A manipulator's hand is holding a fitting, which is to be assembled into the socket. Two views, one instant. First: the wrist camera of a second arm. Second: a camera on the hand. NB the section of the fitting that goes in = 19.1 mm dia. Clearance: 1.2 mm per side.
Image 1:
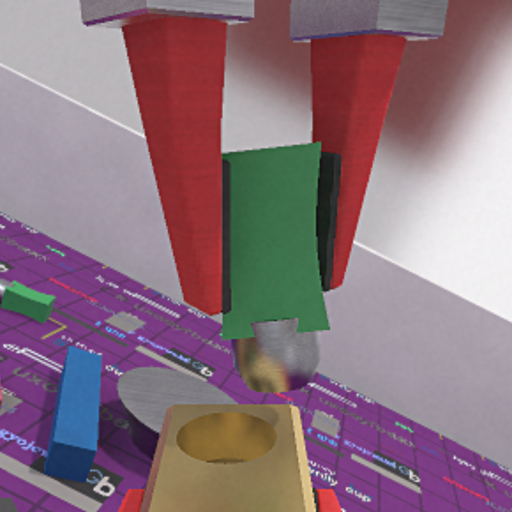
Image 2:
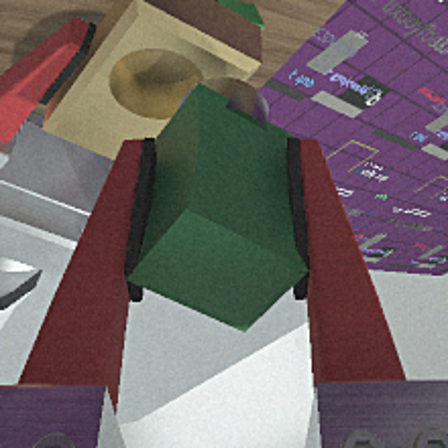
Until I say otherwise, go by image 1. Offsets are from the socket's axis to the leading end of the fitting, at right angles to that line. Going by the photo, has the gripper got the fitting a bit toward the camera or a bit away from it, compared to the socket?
A bit away from the camera, 10.2 mm.
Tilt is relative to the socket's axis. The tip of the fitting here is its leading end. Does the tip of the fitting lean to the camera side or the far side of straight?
It leans to the camera side, by 8°.
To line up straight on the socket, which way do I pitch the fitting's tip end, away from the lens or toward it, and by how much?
Away from the lens, 8°
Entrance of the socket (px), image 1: (226, 436)
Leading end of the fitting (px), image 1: (278, 382)
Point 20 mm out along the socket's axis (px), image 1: (225, 348)
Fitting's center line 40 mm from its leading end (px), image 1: (262, 188)
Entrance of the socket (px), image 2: (157, 85)
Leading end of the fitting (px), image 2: (223, 103)
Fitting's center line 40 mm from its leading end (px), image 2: (218, 243)
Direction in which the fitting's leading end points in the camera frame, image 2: [-0.02, -0.49, 0.87]
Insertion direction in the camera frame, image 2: [-0.02, -0.64, 0.77]
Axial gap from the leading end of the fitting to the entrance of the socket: 0.79 cm
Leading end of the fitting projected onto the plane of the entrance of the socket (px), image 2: (224, 79)
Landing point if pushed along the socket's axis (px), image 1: (277, 413)
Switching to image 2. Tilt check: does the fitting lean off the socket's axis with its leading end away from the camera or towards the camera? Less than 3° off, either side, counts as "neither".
Away
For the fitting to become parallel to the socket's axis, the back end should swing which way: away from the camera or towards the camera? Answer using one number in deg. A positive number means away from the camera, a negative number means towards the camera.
10
